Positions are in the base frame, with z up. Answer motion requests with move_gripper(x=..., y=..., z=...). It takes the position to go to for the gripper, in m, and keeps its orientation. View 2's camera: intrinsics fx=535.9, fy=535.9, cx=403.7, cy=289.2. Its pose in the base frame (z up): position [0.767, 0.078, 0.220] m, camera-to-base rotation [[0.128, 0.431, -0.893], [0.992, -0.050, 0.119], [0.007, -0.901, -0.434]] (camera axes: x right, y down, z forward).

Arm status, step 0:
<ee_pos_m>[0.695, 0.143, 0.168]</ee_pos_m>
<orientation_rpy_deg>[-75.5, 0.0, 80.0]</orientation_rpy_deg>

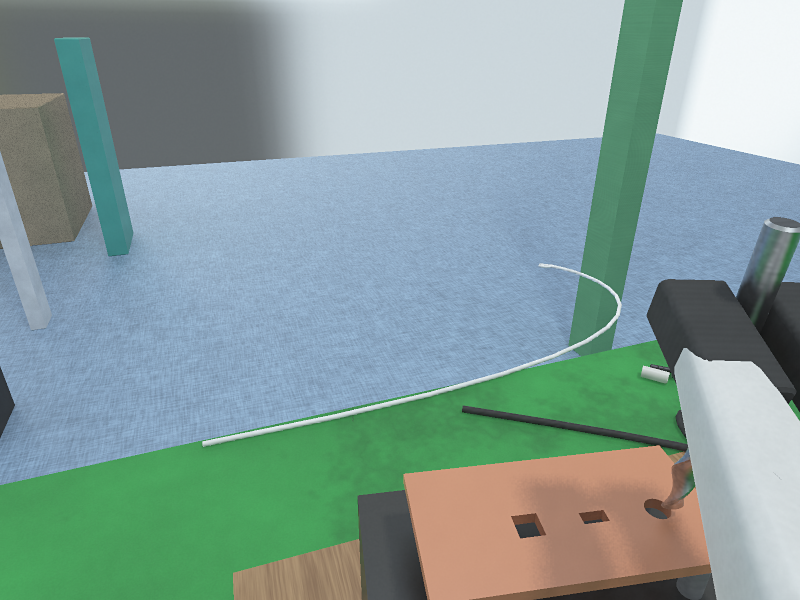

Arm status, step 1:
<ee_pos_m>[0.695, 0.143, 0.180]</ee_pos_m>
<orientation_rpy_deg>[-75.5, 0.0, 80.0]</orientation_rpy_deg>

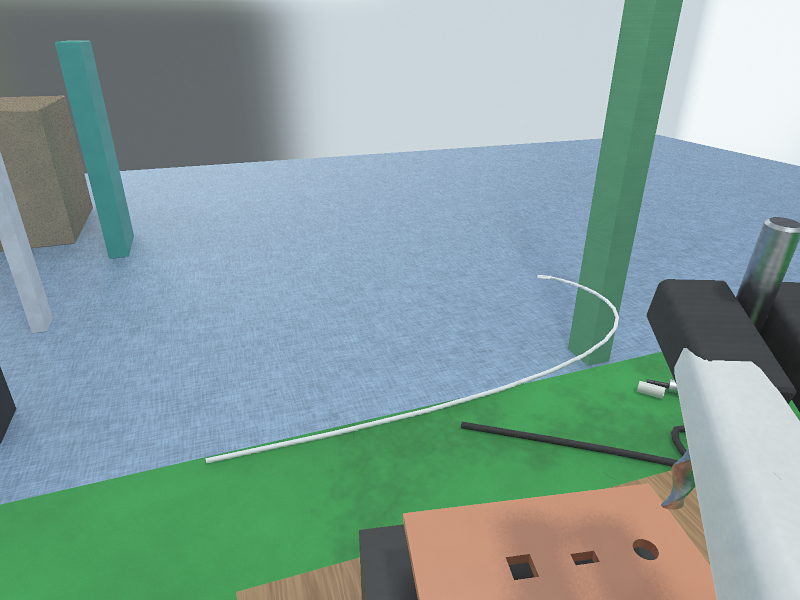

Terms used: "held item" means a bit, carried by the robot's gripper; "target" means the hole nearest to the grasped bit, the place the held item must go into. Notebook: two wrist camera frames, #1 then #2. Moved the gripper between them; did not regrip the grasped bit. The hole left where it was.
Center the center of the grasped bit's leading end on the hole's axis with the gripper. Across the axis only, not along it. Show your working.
Now at [0.695, 0.143, 0.180]
Move by [-0.002, -0.001, 0.000]
x: 0.695 - 0.002 = 0.693
y: 0.143 - 0.001 = 0.142
z: 0.180 + 0.000 = 0.180
Final answer: move_gripper(x=0.693, y=0.142, z=0.180)
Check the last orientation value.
[-75.5, 0.0, 80.0]
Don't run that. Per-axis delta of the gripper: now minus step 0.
[0.000, 0.000, 0.012]
